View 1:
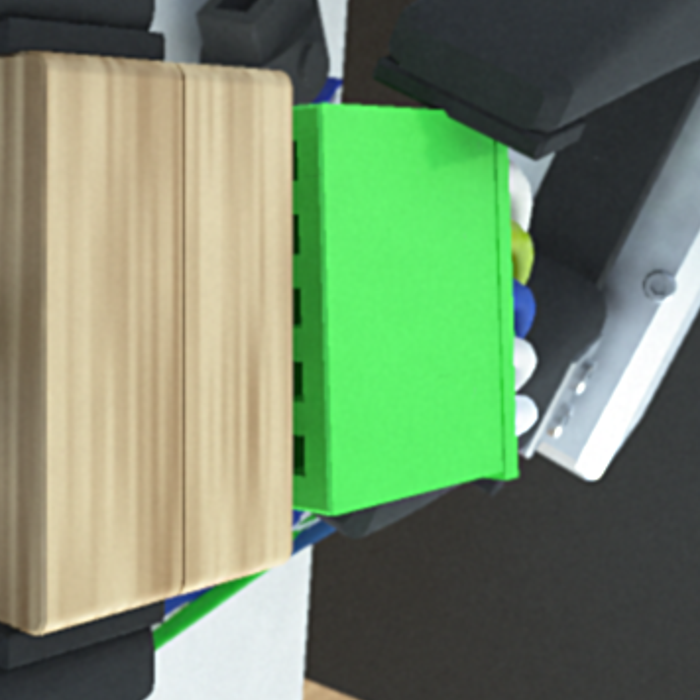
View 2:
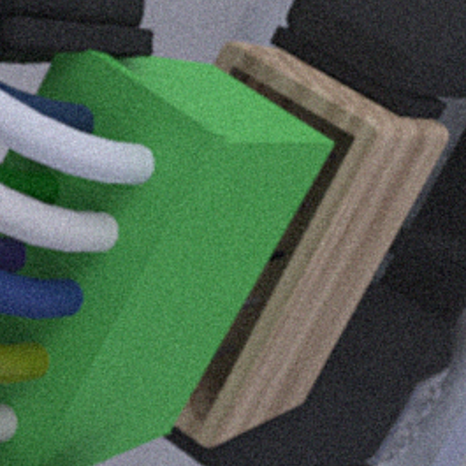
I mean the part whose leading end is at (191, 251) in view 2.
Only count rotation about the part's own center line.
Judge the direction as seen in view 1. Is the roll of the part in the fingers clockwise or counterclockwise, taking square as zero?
Counterclockwise

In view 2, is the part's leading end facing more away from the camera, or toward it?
Away

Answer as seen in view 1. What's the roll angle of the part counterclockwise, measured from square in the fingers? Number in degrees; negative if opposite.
31

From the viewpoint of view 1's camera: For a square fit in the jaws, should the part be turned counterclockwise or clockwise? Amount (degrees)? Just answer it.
31 degrees clockwise

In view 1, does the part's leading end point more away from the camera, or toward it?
Toward
